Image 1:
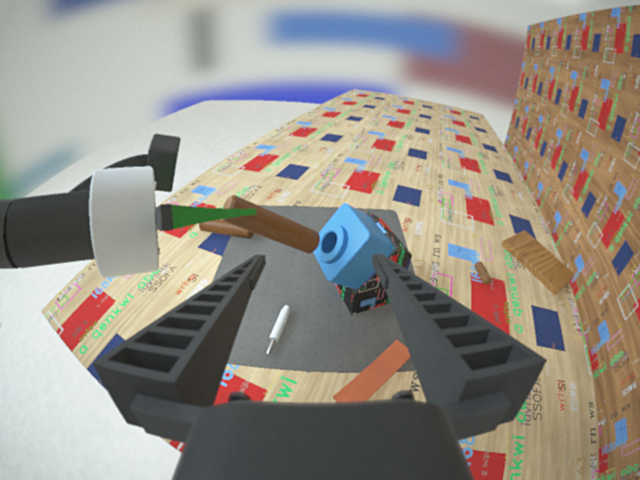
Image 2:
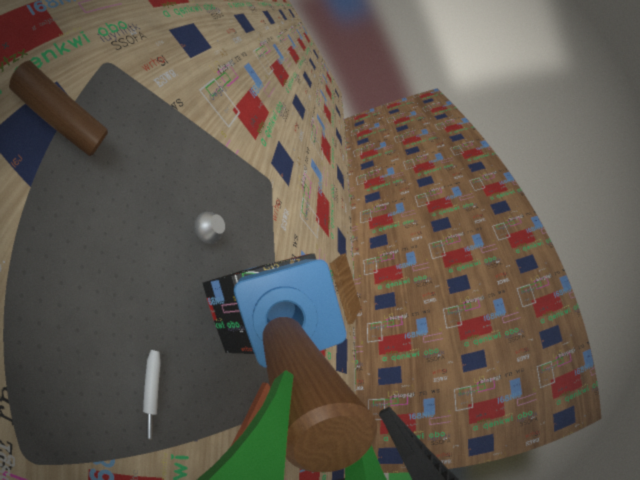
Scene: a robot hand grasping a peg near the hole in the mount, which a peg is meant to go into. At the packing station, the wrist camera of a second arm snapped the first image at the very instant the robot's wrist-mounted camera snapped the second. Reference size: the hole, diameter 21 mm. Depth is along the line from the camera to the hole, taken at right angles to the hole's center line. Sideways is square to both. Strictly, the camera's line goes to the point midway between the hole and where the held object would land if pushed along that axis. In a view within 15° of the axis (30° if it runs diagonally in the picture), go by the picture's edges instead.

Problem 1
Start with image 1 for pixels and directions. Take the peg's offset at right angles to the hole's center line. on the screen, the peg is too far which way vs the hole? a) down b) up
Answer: a
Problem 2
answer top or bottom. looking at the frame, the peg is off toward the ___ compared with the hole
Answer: bottom
